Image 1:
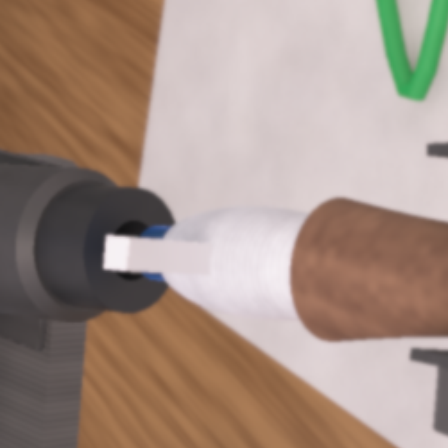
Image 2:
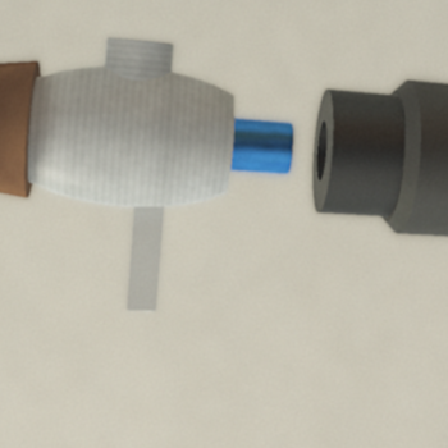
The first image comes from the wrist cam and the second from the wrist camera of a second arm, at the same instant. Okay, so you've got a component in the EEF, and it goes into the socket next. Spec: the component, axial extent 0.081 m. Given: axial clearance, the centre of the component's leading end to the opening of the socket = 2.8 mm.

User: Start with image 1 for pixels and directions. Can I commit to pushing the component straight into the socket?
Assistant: Yes. It's lined up and straight, so guide it straight in.
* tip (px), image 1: (154, 252)
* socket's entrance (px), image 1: (133, 250)
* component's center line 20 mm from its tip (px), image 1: (324, 268)
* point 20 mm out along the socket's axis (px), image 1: (298, 266)
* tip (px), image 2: (290, 148)
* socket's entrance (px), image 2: (321, 150)
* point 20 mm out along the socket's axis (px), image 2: (87, 133)
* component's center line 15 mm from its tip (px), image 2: (114, 135)
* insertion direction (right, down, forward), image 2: [0.95, 0.07, 0.31]
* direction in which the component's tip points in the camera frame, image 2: [0.95, 0.07, 0.31]
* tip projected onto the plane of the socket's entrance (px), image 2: (321, 150)
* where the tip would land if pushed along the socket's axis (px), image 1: (133, 250)
